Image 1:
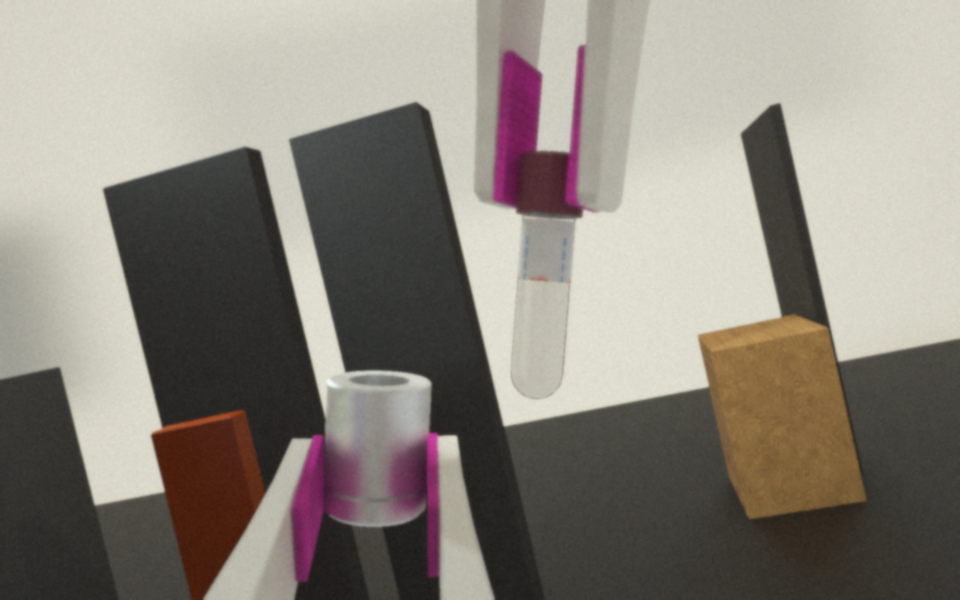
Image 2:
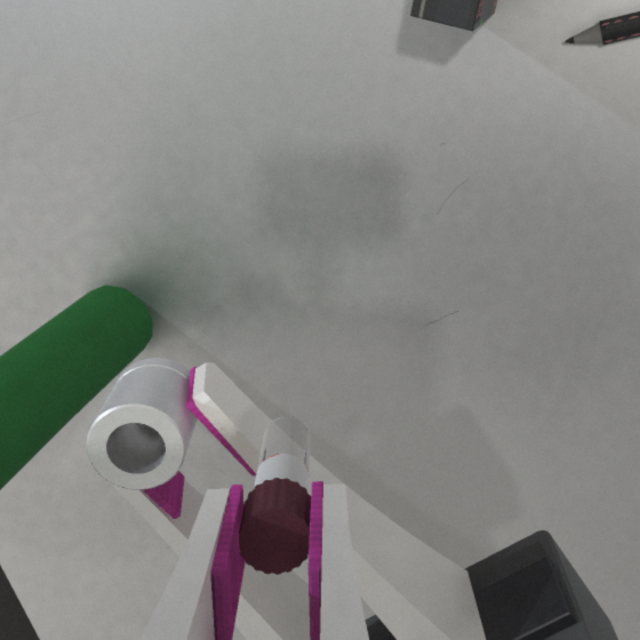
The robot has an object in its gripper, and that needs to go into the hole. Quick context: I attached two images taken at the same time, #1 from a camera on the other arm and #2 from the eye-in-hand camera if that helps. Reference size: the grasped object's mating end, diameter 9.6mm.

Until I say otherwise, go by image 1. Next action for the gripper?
Swing the object's rear end 2.9 deg toward the viewer, pivoting on its leading end. Shift the object 29 mm to the left and 12 mm away from the viewer. Then slide it straight in.
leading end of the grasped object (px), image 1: (534, 398)
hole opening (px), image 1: (379, 380)
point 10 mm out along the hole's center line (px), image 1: (381, 329)
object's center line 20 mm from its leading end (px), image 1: (543, 287)
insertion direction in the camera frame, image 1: [-0.05, 1.00, 0.08]
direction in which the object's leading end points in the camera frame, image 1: [-0.08, 1.00, 0.03]
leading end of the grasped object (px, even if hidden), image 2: (288, 430)
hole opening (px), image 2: (136, 448)
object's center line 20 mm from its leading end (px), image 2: (283, 474)
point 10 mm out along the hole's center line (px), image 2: (125, 473)
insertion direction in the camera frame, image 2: [-0.10, -0.32, 0.94]
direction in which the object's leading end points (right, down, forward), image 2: [-0.11, -0.26, 0.96]
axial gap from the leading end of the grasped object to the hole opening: 0 mm
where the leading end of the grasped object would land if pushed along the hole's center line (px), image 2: (288, 429)
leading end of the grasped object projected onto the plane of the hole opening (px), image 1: (534, 399)
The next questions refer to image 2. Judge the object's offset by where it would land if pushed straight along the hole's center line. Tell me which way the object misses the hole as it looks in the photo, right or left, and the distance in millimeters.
Right, 29 millimeters
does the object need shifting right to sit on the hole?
no
